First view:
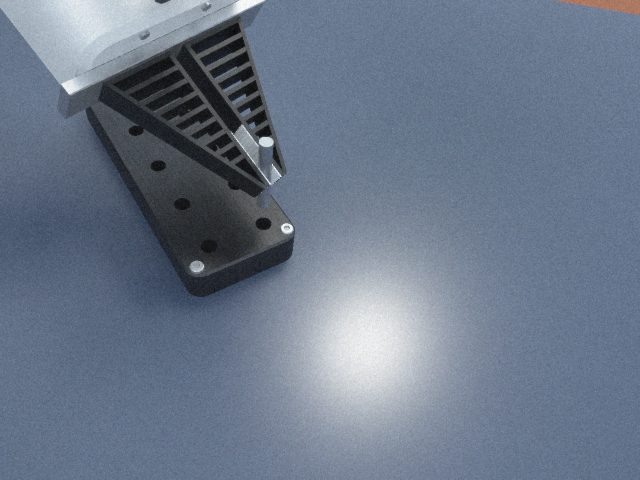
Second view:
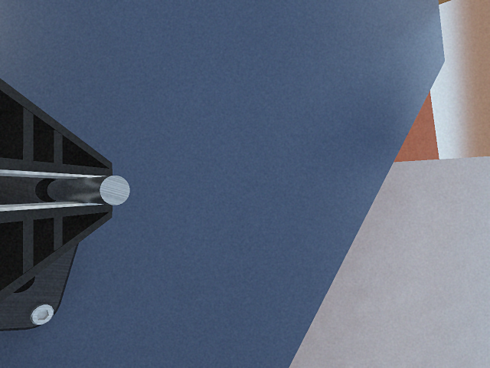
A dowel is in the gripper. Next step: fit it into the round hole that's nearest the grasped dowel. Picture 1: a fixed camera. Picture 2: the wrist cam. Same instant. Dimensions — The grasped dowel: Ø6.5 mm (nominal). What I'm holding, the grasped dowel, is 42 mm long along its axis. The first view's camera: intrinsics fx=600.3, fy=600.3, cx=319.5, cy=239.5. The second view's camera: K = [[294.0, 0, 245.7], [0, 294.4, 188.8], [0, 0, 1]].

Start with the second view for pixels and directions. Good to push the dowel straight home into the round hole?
Not yet. Move the dowel 1 mm right. Then push it straight in.
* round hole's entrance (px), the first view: x=263, y=223
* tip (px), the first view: x=263, y=203
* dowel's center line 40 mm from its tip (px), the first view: x=266, y=144
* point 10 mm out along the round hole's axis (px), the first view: x=264, y=211
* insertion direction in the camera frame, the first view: [-0.11, 0.61, 0.79]
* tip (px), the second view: x=59, y=190
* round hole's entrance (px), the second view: x=49, y=190
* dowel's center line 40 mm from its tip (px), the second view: x=112, y=190
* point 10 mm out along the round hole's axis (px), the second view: x=57, y=190
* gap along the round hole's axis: 15 mm
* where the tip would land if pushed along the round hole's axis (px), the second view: x=46, y=190
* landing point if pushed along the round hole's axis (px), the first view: x=262, y=222
